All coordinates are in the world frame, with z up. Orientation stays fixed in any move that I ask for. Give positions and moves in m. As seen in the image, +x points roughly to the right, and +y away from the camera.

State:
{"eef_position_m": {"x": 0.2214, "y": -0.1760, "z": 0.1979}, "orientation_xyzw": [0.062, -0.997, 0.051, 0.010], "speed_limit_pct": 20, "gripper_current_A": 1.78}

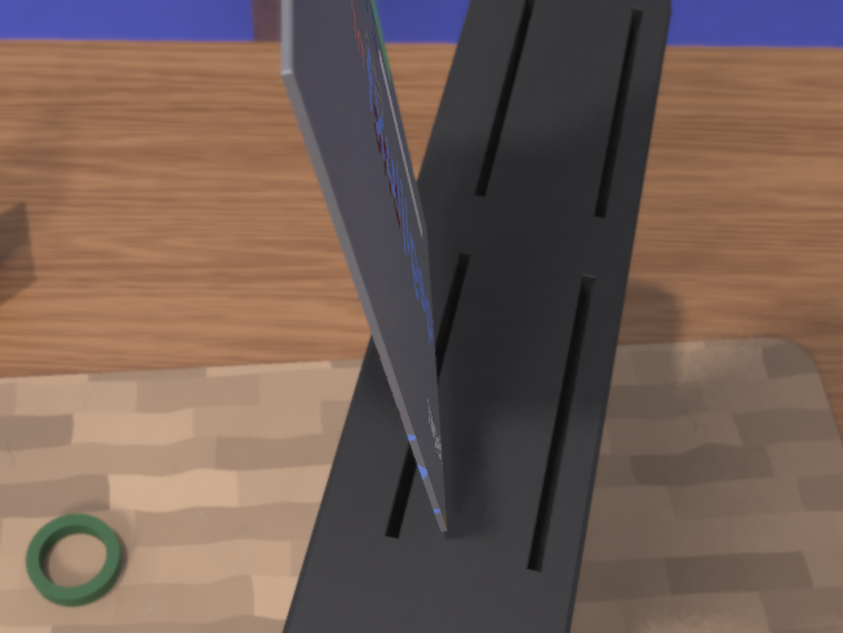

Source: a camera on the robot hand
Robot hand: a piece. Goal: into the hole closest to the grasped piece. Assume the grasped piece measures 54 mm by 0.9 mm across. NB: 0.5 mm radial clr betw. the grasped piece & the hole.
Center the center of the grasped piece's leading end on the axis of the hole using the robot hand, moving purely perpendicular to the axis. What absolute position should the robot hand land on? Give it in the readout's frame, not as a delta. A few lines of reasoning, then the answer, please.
Now at {"x": 0.2214, "y": -0.1760, "z": 0.1979}
Move by {"x": 0.0000, "y": 0.0003, "z": 0.0000}
x: 0.2214 + 0.0000 = 0.2214
y: -0.1760 + 0.0003 = -0.1757
z: 0.1979 + 0.0000 = 0.1979
Answer: {"x": 0.2214, "y": -0.1757, "z": 0.1979}
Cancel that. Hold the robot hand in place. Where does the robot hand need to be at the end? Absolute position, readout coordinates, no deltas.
{"x": 0.2214, "y": -0.1760, "z": 0.1979}
